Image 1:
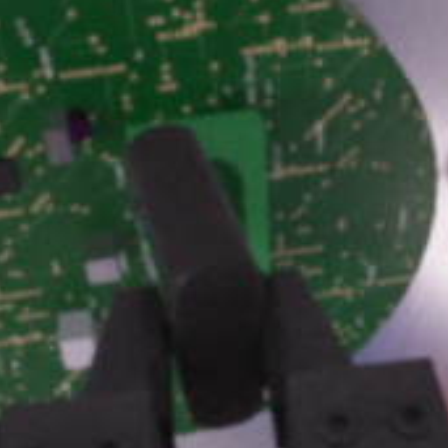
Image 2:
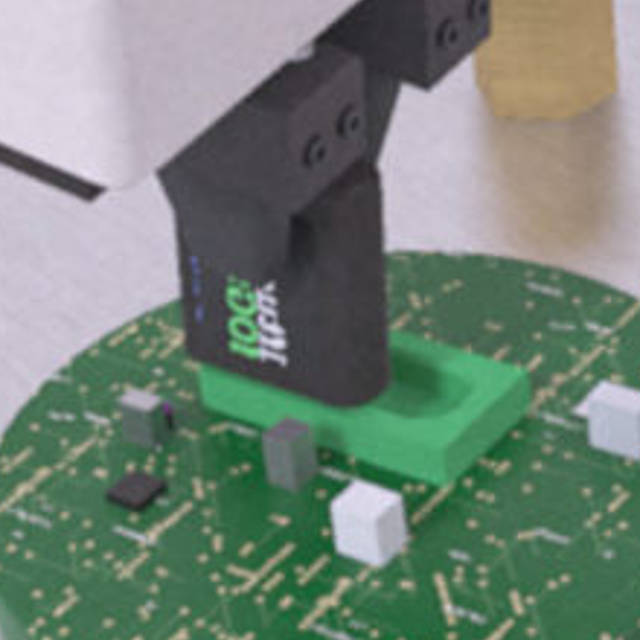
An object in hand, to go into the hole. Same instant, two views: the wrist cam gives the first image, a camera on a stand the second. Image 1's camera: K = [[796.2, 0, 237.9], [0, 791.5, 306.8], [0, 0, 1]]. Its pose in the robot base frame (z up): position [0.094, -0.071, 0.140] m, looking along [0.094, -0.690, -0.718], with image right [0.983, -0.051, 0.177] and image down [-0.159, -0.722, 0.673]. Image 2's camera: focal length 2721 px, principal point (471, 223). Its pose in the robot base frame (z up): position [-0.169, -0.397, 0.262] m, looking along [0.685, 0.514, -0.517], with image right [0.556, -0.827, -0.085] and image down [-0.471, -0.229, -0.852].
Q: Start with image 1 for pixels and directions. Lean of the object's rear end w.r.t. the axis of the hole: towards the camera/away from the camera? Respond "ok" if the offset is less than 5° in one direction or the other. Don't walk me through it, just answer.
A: ok
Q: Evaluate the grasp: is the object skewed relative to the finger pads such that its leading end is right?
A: No
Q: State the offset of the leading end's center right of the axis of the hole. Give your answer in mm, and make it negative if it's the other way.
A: -5.4
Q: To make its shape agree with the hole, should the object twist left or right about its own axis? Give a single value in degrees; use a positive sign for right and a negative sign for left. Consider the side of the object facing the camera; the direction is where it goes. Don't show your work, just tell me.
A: 0
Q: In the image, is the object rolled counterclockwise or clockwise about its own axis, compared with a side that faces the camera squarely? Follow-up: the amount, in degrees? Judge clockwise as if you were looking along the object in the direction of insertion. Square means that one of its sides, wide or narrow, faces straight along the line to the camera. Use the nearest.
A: Clockwise, 10°
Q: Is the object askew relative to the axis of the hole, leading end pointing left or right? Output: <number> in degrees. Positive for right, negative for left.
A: -6
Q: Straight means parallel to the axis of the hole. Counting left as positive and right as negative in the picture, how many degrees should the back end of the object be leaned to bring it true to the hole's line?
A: 6°
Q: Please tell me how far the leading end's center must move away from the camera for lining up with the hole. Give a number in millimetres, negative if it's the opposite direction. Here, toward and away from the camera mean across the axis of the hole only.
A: 10.5
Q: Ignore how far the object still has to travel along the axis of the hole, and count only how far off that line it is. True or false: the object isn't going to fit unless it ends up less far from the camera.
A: False
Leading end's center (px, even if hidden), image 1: (170, 211)
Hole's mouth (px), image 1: (208, 246)
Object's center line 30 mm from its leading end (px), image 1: (212, 322)
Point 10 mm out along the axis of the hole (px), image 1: (216, 279)
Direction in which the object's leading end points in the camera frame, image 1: [-0.27, -0.66, 0.70]
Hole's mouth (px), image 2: (361, 369)
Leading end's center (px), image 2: (286, 369)
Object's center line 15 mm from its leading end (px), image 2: (281, 285)
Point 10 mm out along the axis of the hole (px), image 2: (354, 316)
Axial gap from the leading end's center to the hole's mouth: 0.8 mm
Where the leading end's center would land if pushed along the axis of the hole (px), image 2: (287, 373)
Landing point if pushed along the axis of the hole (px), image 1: (170, 208)
